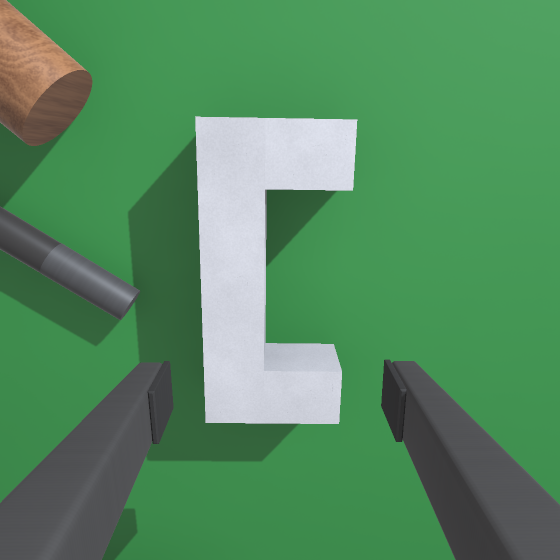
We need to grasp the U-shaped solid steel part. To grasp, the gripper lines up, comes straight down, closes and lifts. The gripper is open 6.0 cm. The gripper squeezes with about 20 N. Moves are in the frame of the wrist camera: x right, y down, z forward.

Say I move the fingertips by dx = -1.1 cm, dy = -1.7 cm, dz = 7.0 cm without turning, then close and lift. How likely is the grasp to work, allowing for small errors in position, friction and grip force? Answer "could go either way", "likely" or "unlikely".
could go either way
